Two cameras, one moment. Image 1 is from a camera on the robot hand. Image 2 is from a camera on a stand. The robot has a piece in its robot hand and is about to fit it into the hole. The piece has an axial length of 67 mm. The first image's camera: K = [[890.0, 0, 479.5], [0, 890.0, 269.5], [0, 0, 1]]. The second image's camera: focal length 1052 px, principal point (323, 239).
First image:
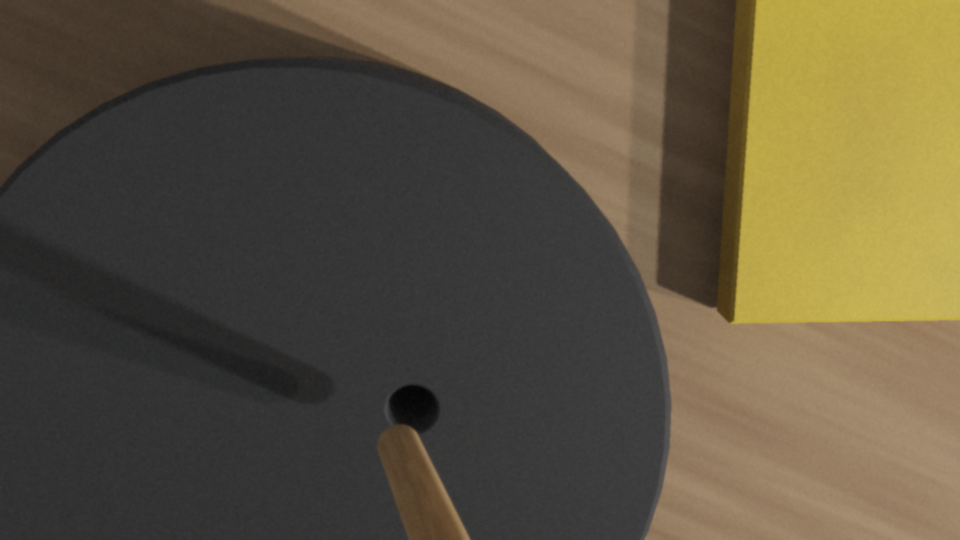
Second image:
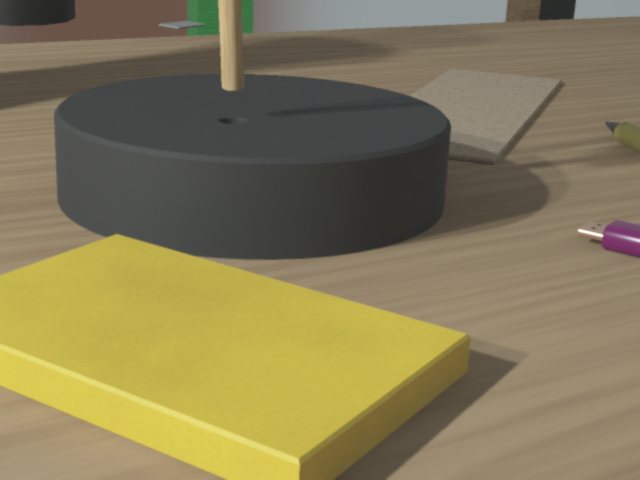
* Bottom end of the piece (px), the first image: (398, 444)
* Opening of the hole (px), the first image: (412, 409)
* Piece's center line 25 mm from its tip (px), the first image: (430, 520)
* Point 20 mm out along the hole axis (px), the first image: (406, 472)
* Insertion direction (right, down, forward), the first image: [-0.04, -0.24, 0.97]
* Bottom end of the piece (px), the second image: (232, 86)
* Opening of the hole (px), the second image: (233, 120)
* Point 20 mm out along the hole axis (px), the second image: (234, 45)
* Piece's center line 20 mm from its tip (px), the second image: (230, 13)
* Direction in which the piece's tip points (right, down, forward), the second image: [-0.01, 0.85, 0.52]
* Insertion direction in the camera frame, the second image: [-0.04, 0.94, 0.33]
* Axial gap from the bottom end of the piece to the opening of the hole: 0.009 m
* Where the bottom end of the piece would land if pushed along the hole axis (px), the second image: (232, 118)
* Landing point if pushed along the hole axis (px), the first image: (401, 418)
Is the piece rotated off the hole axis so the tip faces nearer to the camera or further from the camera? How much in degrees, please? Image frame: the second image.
Further, 12°
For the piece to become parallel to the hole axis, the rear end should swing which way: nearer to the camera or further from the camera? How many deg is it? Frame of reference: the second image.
Further, 12°
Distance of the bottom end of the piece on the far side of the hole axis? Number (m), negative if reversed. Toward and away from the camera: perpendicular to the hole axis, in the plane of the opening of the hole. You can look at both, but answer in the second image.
+0.002
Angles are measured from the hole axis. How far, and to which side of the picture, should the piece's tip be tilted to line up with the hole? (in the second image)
3° to the left
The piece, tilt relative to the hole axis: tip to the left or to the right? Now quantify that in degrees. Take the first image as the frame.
Left, 10°
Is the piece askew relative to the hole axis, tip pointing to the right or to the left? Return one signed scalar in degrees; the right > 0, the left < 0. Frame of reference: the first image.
-10
